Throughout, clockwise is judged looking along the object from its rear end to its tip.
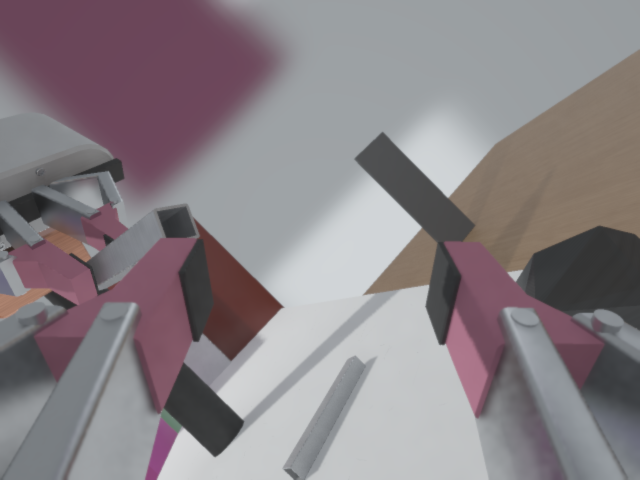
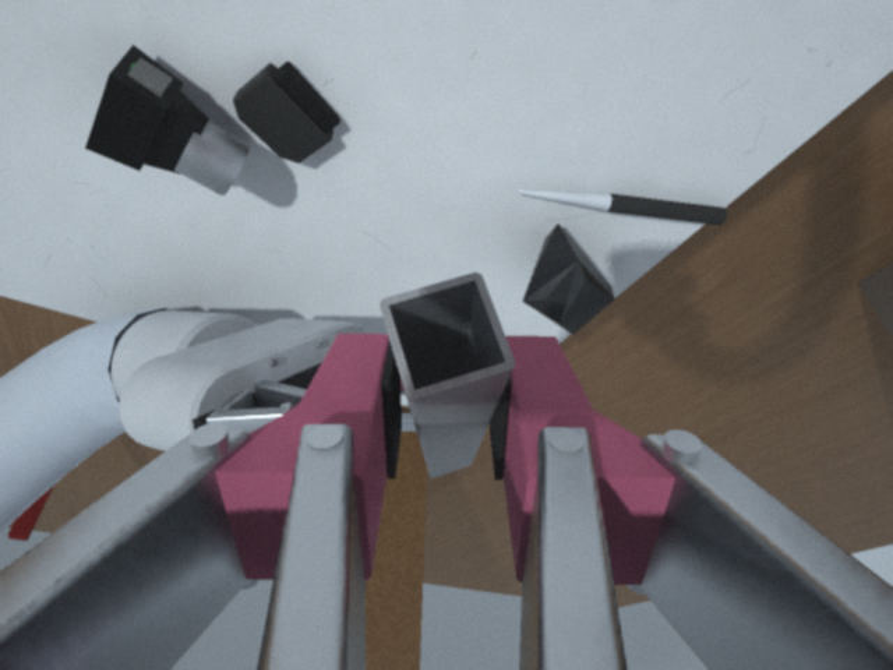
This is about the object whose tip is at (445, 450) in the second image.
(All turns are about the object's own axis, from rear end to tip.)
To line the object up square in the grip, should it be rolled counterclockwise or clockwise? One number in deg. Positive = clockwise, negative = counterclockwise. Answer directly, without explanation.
18.5
